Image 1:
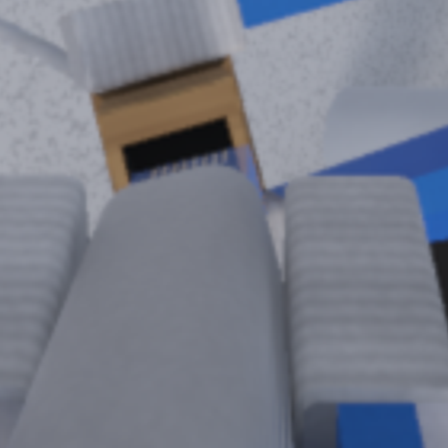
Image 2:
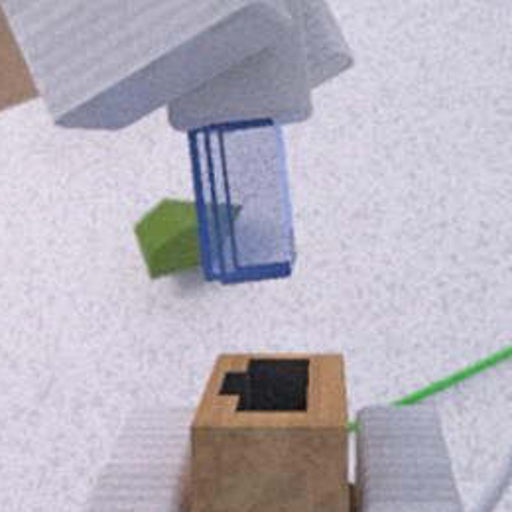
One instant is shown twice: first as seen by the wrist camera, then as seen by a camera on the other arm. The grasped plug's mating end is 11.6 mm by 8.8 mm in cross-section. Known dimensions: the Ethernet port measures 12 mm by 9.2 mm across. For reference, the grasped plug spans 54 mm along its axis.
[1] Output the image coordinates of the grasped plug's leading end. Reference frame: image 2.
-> (262, 271)
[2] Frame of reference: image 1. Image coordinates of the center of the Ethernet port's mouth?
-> (181, 162)
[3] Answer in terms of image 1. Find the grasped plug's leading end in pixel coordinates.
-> (199, 191)
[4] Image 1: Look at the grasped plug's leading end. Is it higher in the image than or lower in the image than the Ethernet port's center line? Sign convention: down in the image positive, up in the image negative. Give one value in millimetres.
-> 0.8
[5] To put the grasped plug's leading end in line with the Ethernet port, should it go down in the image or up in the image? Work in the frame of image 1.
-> up
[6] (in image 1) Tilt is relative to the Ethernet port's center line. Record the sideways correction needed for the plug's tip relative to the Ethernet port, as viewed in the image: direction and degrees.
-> Left, 5.6°
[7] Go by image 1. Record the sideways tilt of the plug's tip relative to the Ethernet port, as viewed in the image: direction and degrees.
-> Right, 5.6°
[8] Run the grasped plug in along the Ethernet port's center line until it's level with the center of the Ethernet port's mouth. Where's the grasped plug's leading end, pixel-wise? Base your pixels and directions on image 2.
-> (264, 387)
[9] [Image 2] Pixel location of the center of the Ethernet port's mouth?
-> (275, 382)
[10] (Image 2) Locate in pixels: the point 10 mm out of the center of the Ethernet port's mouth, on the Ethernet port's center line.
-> (274, 291)
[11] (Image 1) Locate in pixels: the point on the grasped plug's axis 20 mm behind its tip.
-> (186, 280)
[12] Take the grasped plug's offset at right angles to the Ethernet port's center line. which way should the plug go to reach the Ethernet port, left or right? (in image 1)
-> left
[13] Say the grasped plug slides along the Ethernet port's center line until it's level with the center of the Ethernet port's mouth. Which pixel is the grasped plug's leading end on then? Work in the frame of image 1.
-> (194, 170)
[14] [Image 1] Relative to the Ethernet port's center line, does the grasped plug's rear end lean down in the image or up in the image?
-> down
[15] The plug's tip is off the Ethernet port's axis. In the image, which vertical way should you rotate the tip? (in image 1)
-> Down
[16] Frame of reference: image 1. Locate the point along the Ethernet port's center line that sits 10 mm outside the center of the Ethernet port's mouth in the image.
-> (184, 179)
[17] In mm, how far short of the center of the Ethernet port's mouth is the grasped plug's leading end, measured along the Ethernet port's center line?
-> 12.4 mm
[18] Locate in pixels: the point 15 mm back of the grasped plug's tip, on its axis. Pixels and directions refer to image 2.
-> (245, 125)
